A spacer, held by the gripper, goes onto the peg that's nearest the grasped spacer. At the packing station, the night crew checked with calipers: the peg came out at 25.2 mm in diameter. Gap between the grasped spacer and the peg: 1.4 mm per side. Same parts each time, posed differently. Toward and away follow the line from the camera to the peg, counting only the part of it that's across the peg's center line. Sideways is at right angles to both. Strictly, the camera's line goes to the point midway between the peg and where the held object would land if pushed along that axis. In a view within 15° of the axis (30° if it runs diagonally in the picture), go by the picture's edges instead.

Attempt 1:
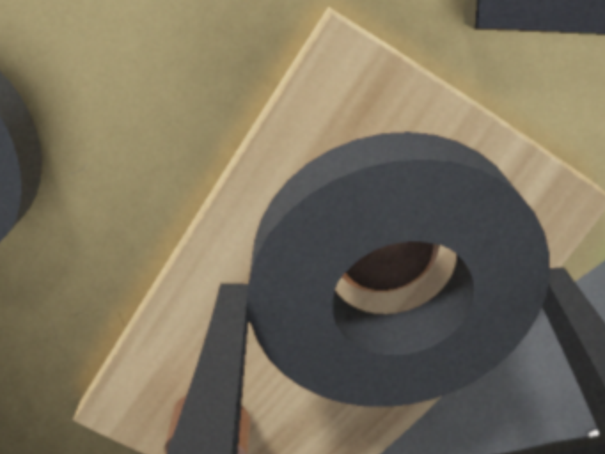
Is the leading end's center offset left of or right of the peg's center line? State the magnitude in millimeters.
right, 1 mm
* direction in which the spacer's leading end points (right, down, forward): [-0.01, -0.25, 0.97]

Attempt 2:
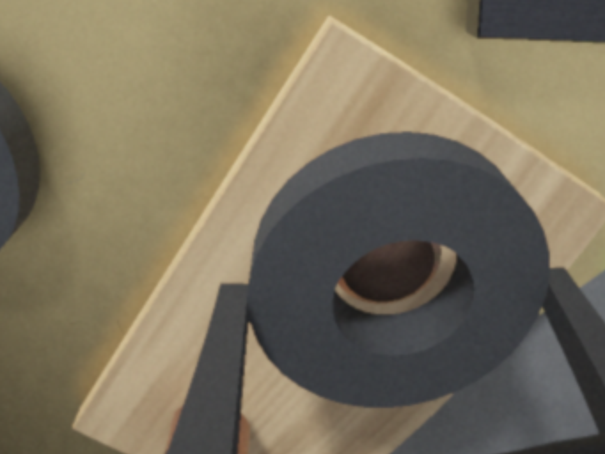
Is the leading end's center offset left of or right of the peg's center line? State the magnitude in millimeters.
right, 1 mm
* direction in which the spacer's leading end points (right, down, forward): [-0.01, -0.24, 0.97]

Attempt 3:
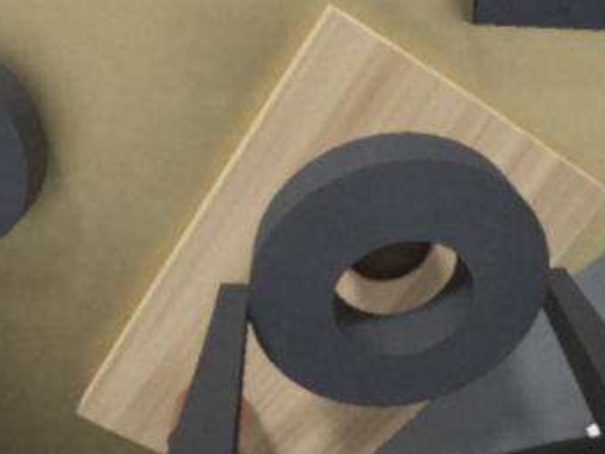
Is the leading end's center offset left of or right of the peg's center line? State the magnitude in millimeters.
0 mm
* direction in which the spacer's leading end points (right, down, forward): [-0.01, -0.25, 0.97]

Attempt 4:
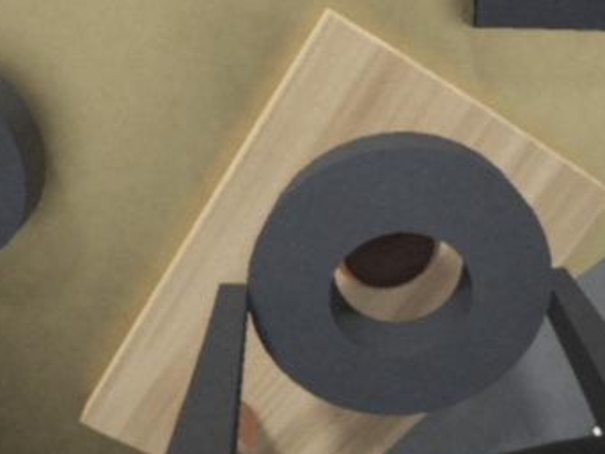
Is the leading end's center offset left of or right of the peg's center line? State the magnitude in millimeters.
right, 1 mm
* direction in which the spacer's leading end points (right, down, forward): [0.12, -0.12, 0.99]

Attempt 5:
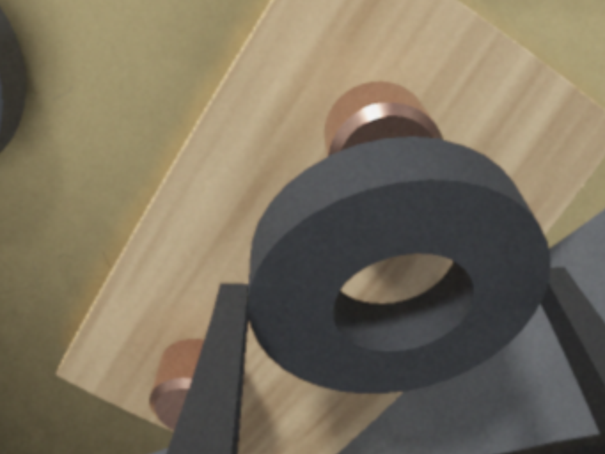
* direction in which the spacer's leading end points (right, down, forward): [-0.04, -0.41, 0.91]

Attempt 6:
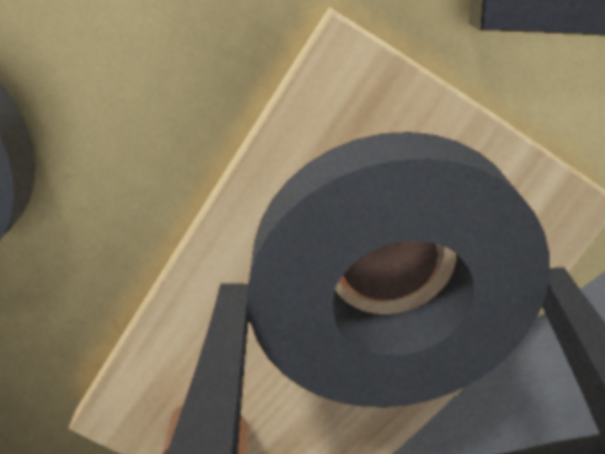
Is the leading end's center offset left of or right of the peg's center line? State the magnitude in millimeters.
right, 1 mm
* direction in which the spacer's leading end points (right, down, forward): [-0.01, -0.25, 0.97]

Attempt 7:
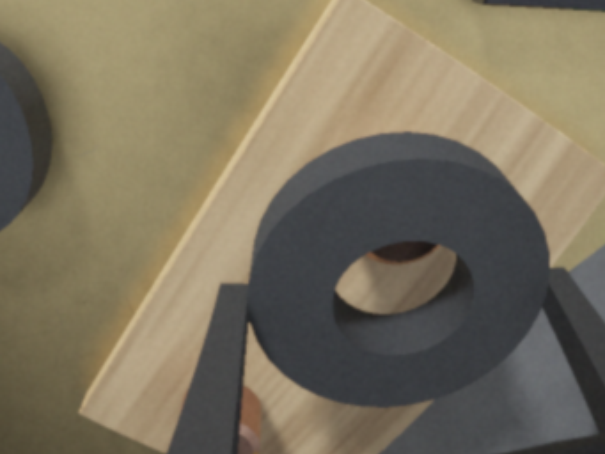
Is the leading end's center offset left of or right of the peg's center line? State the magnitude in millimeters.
left, 6 mm
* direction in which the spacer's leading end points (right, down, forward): [-0.01, -0.25, 0.97]

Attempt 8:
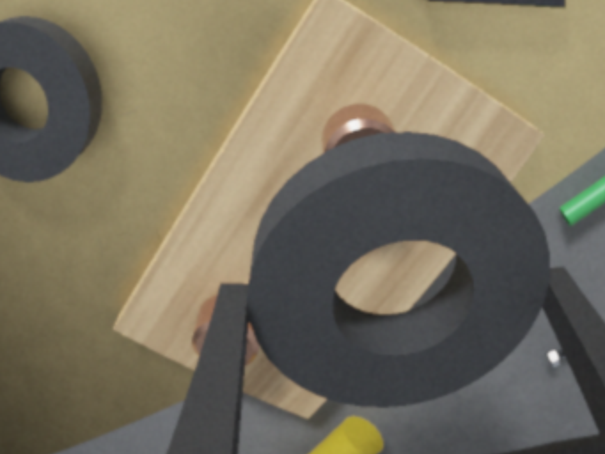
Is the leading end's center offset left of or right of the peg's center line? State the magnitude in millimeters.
0 mm
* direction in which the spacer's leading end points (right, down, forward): [-0.01, -0.25, 0.97]
